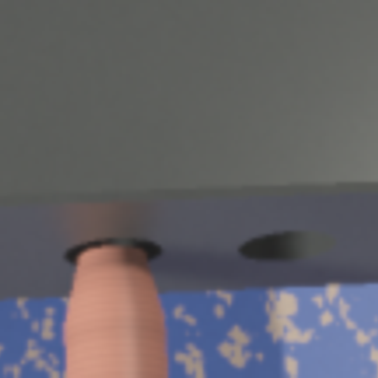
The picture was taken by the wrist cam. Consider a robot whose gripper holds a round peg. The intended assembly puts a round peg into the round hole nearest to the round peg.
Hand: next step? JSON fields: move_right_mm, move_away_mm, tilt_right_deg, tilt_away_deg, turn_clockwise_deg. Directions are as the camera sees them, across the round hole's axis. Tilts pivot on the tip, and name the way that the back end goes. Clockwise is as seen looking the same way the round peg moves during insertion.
{"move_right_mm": 0.1, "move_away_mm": -0.1, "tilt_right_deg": 1, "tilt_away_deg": 0, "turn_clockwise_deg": 0}
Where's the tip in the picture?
(112, 256)
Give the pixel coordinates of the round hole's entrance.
(113, 253)
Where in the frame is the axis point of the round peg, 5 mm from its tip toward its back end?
(115, 322)
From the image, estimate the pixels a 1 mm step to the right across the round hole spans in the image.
11.8
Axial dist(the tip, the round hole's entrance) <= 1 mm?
Yes
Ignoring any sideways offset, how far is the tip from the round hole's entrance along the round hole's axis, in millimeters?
0.2 mm
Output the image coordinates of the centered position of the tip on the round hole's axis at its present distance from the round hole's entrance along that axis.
(113, 256)
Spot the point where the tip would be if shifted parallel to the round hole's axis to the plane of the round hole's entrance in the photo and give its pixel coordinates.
(112, 254)
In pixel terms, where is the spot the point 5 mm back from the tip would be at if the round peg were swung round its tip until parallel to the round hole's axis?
(115, 322)
